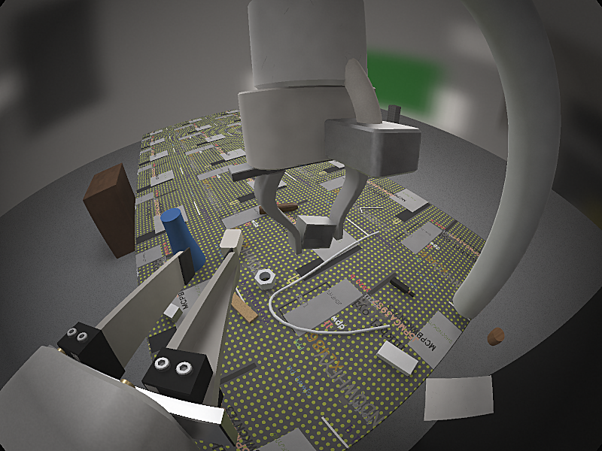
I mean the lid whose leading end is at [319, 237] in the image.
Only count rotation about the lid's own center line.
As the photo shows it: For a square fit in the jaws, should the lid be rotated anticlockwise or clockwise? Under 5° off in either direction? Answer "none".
anticlockwise

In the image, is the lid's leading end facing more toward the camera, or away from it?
toward
